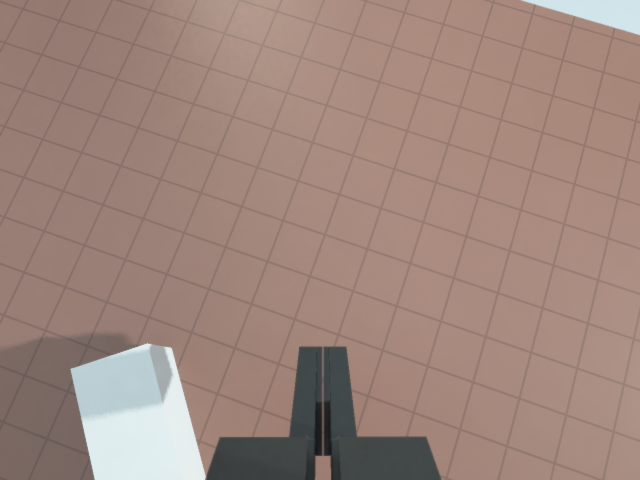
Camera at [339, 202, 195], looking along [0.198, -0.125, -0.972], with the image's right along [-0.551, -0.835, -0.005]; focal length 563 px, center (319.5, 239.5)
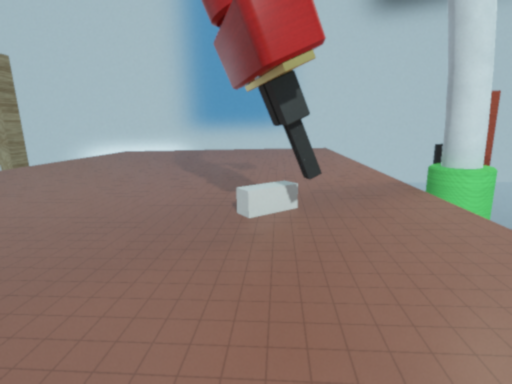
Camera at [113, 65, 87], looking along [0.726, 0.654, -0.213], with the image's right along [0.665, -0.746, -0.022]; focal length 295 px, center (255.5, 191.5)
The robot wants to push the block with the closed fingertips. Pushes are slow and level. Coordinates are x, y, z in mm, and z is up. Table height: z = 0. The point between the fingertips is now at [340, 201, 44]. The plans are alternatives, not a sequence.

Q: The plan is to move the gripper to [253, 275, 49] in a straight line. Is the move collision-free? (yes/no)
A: yes

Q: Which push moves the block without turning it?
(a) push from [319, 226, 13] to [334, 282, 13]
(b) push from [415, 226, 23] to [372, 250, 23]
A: (b)
